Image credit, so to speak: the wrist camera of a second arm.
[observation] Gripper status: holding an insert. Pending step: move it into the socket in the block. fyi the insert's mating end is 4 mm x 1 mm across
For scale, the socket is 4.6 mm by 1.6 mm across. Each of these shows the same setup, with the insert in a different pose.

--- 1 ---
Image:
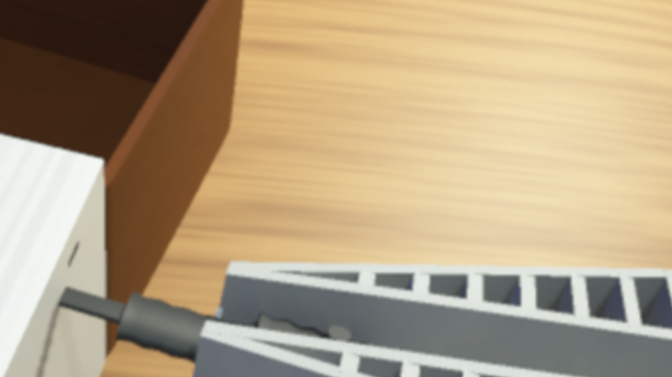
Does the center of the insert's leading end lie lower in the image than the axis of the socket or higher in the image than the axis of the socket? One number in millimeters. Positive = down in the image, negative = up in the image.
6.0
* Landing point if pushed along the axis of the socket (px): (60, 295)

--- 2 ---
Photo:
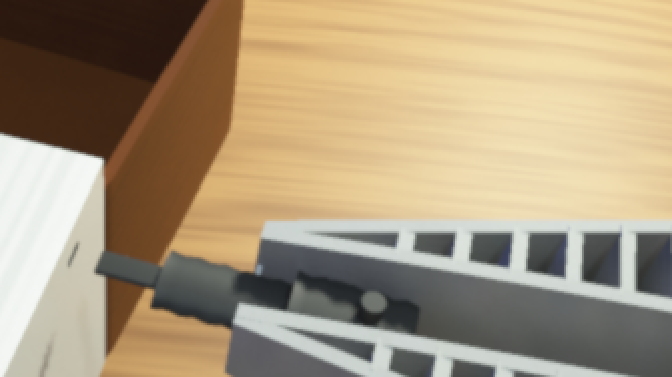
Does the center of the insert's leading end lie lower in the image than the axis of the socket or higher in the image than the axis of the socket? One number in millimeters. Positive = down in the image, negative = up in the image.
0.0
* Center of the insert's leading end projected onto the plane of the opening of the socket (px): (73, 254)

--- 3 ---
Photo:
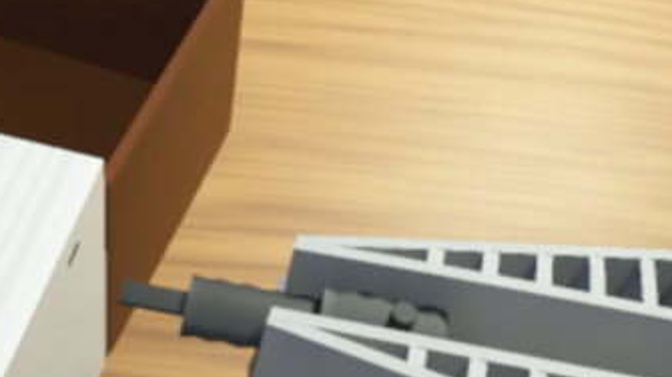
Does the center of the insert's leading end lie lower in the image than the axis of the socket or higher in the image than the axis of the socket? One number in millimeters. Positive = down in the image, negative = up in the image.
3.2
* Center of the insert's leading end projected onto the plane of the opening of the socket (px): (64, 276)

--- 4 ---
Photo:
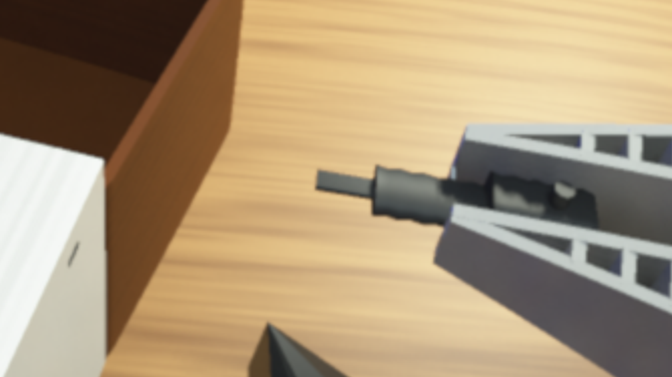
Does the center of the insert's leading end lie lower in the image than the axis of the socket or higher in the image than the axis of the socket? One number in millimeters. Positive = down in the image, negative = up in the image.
-19.7
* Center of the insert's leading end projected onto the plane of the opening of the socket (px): (132, 133)

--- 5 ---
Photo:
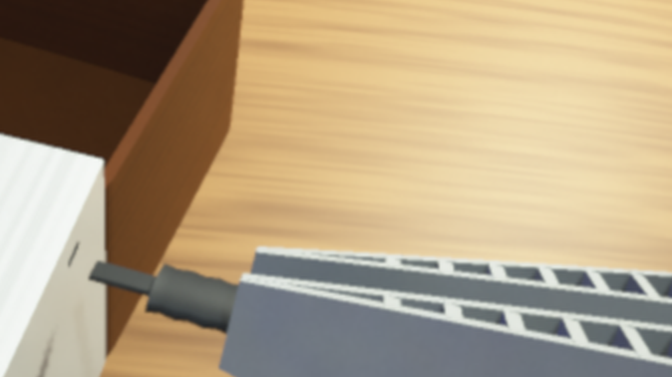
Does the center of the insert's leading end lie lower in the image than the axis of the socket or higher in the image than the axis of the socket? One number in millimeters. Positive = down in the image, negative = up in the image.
1.4
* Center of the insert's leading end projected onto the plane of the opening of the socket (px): (70, 263)

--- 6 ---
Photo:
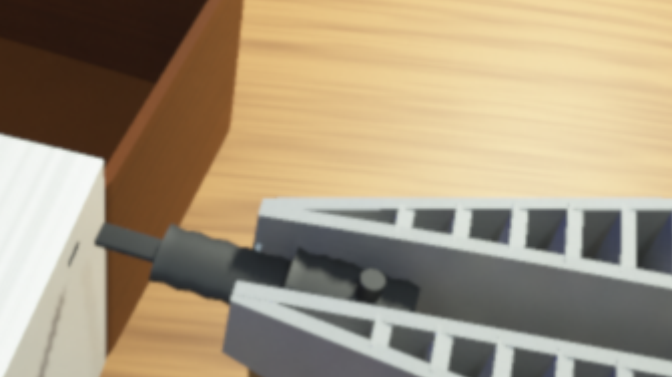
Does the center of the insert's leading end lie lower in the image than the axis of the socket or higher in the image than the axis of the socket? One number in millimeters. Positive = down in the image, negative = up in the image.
-3.8
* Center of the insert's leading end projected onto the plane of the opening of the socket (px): (79, 228)

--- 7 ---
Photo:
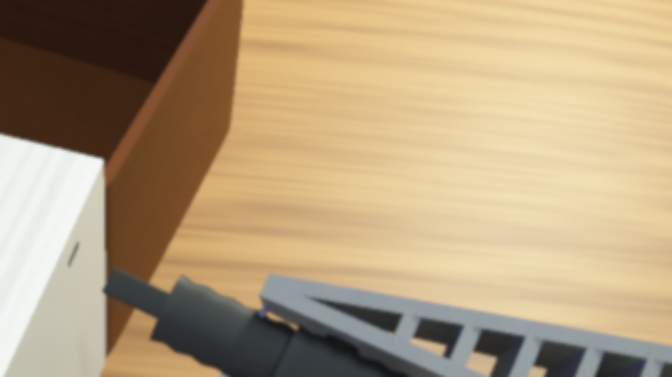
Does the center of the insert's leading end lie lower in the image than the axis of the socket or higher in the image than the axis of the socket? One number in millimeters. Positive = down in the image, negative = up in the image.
2.2
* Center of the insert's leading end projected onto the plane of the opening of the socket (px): (70, 269)
